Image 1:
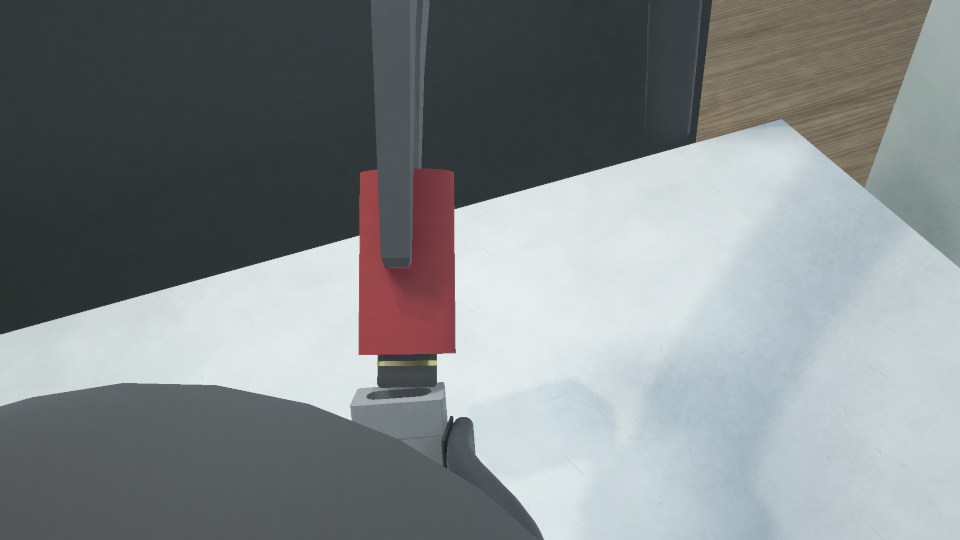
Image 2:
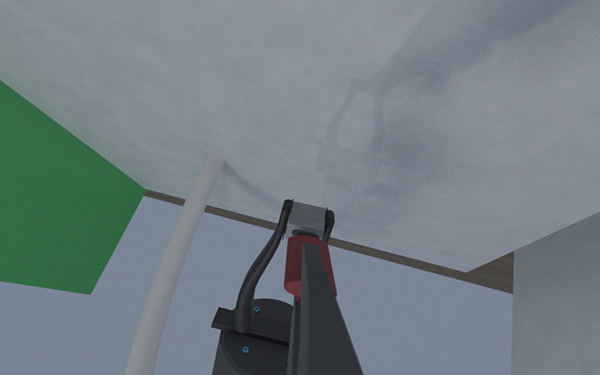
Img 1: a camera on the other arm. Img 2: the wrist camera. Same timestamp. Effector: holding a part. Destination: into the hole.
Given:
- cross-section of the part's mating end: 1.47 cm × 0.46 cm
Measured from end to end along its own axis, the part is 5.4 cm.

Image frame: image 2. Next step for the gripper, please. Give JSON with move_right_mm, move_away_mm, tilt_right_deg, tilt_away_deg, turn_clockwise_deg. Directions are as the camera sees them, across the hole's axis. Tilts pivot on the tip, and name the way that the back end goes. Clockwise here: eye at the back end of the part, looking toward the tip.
{"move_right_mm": -2.2, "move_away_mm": -0.1, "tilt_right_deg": -5, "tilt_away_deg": 16, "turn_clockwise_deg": 0}
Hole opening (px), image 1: (398, 393)
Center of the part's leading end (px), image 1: (407, 386)
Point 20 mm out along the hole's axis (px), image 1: (391, 314)
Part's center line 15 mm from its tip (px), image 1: (407, 325)
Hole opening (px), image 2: (304, 234)
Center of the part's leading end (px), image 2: (307, 237)
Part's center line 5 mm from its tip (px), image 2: (307, 240)
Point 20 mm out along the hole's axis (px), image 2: (300, 258)
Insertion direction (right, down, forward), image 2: [0.11, -0.53, 0.84]
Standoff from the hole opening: 2 mm
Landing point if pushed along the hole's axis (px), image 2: (307, 235)
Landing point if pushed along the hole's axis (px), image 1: (407, 392)
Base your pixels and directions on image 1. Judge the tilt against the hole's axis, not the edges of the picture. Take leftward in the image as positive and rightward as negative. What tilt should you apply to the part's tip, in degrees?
-5°
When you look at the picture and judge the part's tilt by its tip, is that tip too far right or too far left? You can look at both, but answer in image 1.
The tip is too far left.
